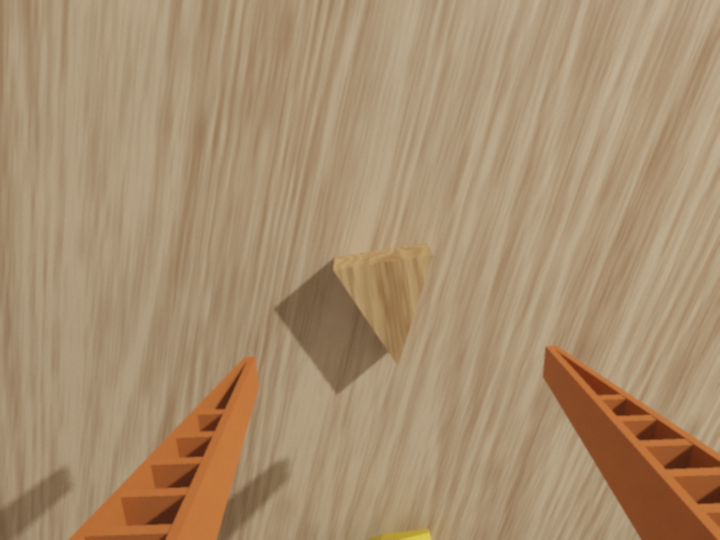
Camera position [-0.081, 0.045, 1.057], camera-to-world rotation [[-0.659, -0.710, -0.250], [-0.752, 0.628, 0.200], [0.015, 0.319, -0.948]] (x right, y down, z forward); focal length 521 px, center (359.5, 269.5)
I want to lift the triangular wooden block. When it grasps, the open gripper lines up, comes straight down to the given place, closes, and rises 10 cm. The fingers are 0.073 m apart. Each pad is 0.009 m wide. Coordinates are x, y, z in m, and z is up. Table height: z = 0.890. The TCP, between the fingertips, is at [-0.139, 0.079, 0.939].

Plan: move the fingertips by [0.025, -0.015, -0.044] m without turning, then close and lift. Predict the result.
The fingers miss it, and close on air.

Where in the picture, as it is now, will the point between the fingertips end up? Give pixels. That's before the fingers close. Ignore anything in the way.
[372, 217]

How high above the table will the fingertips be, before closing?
0.005 m
